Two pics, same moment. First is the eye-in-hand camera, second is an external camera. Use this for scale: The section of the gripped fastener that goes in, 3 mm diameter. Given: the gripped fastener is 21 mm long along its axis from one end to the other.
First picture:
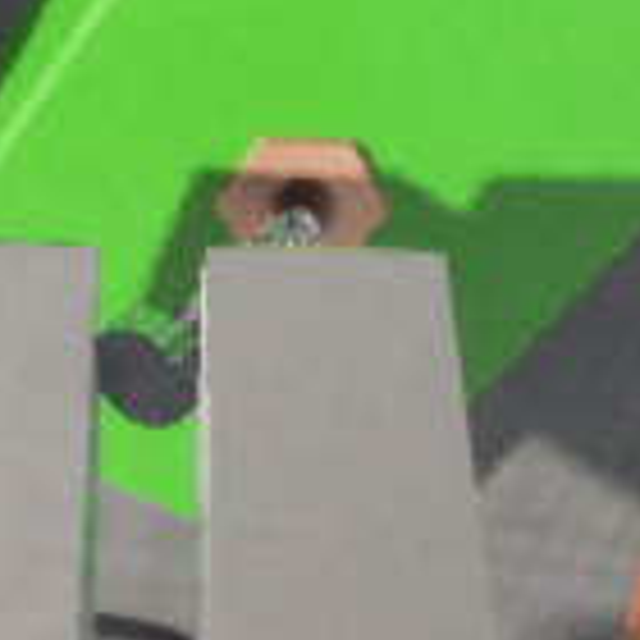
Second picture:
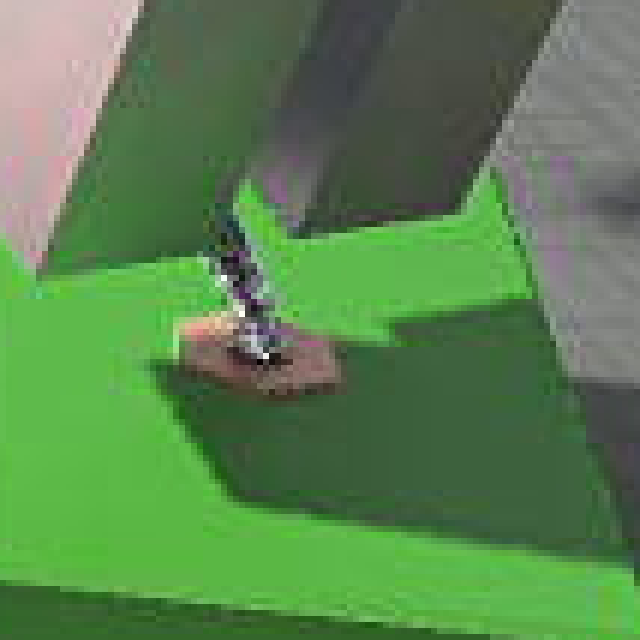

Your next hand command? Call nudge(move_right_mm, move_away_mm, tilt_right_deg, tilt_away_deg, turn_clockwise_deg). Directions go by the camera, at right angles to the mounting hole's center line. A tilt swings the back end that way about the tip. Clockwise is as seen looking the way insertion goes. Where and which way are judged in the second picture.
nudge(-0.4, 0.7, 25, 21, 0)
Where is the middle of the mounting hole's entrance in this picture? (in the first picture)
[301, 208]
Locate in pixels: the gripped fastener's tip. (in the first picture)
[299, 224]
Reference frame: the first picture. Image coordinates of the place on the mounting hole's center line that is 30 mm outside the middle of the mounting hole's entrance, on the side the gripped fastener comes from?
[339, 524]
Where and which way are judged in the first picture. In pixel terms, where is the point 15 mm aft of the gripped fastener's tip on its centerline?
[186, 332]
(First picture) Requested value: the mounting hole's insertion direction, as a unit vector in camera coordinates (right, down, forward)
[0.02, -0.53, 0.85]
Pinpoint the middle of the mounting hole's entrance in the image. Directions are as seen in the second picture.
[257, 349]
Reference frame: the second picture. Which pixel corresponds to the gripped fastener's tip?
[265, 343]
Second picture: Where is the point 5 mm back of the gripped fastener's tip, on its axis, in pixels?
[242, 290]
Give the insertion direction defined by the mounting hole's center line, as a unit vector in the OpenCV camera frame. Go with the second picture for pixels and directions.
[-0.11, 0.86, 0.50]
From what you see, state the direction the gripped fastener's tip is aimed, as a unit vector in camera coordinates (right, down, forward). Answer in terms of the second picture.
[0.38, 0.65, 0.66]
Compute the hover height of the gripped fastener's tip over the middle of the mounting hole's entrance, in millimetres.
0.9 mm
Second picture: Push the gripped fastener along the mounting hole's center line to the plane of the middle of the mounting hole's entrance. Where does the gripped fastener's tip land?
[262, 354]
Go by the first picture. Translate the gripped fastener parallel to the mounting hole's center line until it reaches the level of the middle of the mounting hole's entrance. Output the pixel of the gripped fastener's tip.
[298, 217]
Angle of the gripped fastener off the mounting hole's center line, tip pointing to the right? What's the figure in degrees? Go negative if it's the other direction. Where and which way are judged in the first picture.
+31
